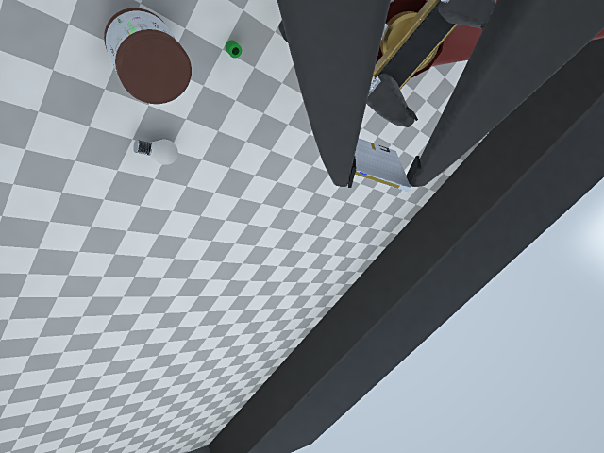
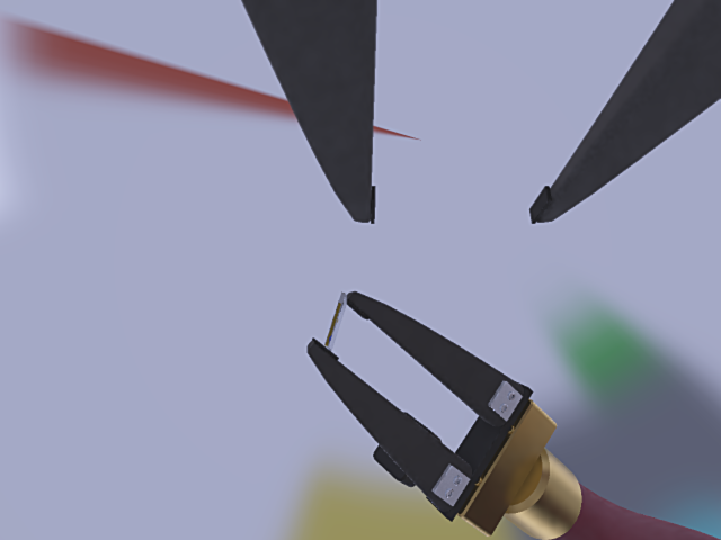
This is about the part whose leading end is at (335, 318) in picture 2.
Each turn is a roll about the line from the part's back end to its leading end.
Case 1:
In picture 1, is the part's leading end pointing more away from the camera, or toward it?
Away
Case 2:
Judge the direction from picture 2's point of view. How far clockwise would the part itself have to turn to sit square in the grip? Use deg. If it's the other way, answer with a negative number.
20
